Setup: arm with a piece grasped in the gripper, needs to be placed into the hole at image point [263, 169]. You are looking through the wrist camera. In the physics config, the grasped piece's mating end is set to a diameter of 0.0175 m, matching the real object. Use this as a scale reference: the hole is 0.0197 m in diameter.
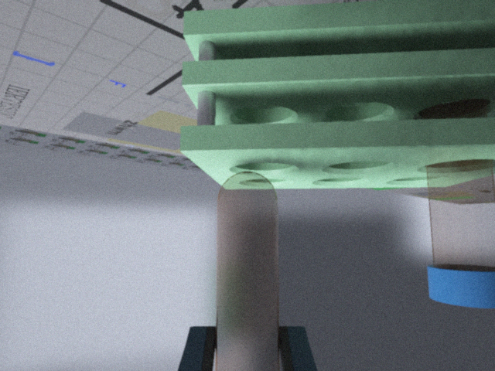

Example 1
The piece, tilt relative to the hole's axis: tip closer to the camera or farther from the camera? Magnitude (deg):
0°
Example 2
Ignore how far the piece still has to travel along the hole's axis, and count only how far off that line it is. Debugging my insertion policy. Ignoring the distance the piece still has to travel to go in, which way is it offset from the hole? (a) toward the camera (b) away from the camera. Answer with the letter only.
a
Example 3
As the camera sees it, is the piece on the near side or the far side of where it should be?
the near side
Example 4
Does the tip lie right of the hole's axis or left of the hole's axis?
Left
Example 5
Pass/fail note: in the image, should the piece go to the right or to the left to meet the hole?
To the right
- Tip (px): (247, 172)
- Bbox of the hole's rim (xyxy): [234, 163, 293, 174]
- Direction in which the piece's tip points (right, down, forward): [0.00, -0.99, 0.14]
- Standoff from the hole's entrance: 2.9 mm
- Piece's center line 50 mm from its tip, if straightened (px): (247, 352)
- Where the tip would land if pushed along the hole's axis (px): (247, 162)
